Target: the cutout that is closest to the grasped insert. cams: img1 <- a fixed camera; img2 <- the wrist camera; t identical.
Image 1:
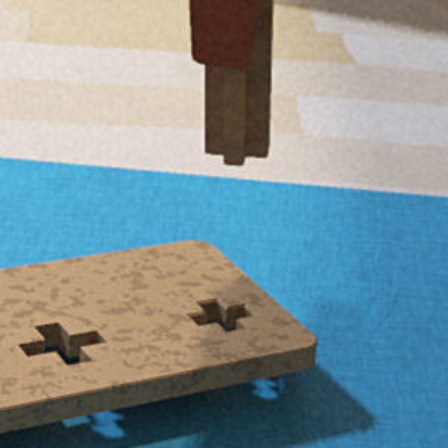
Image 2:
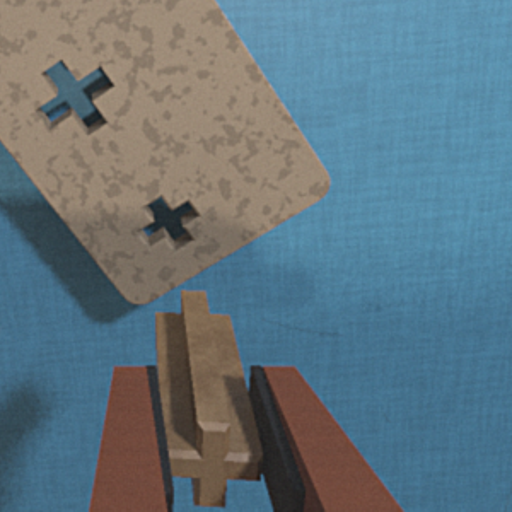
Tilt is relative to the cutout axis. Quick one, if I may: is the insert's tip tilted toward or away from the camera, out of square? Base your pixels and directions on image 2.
Away
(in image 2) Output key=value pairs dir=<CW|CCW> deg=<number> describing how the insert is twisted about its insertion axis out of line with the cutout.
dir=CW deg=35
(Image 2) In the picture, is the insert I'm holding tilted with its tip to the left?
No
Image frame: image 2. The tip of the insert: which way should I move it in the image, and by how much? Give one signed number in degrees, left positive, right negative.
3°
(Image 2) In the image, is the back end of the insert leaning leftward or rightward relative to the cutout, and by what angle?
Leftward, 3°
